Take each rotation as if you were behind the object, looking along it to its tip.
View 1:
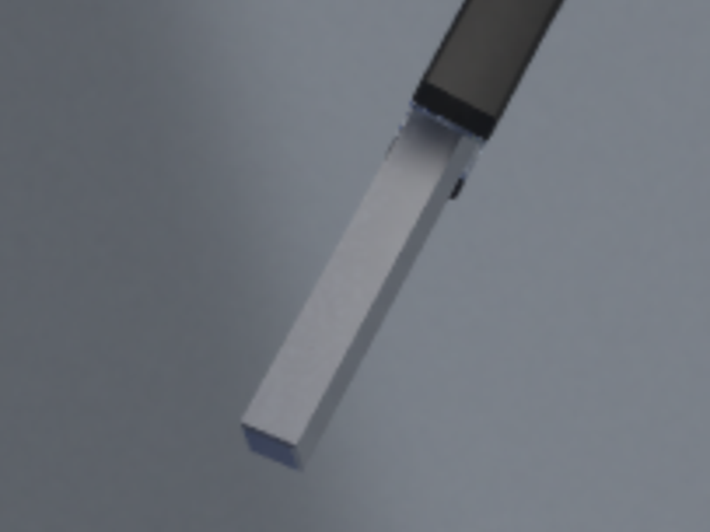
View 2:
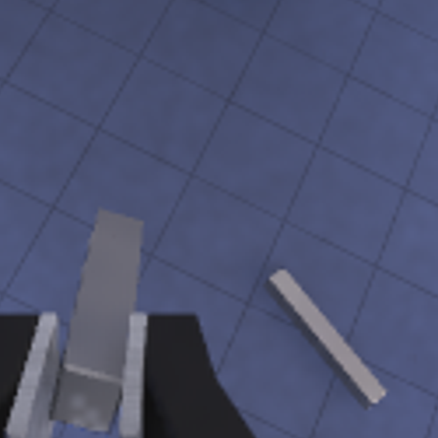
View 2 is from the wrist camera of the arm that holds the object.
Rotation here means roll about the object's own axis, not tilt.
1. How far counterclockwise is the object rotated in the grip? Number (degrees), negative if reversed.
-17

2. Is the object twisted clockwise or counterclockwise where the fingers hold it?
Clockwise
